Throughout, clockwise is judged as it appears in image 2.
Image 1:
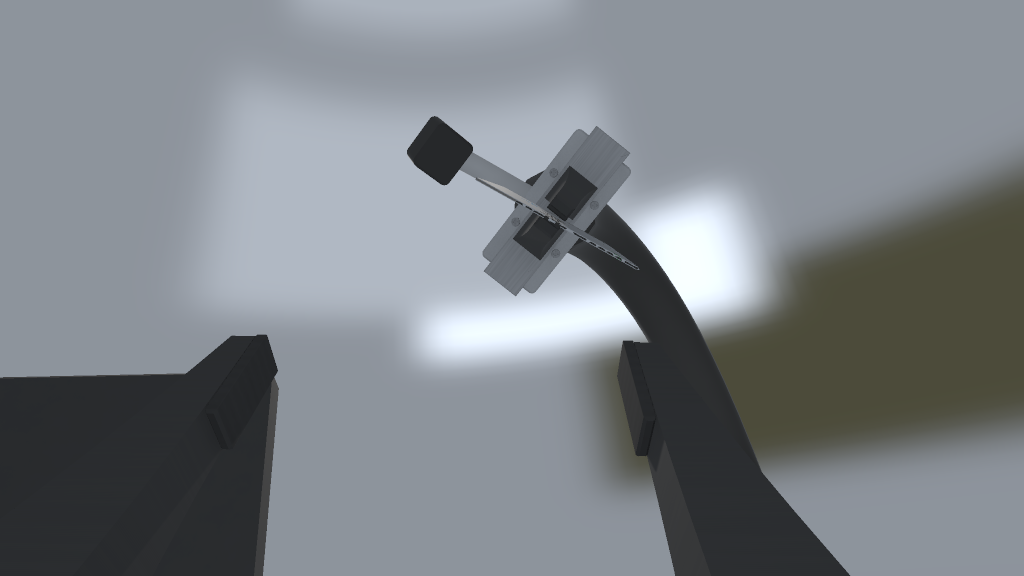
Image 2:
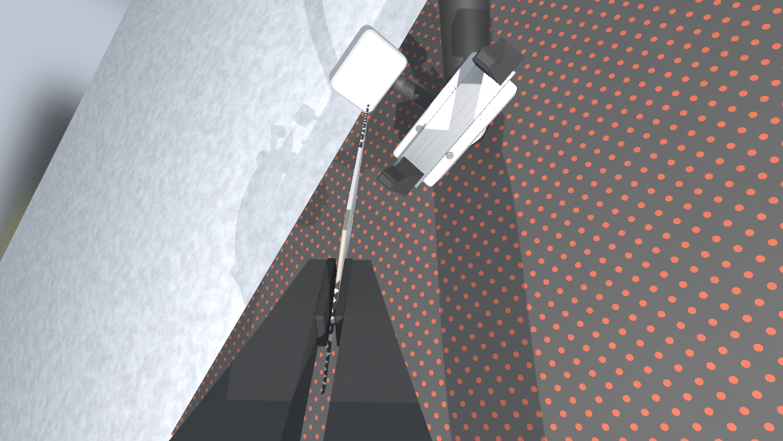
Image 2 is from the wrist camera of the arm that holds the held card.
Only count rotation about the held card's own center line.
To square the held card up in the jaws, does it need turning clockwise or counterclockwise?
counterclockwise
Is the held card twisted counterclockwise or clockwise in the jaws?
clockwise
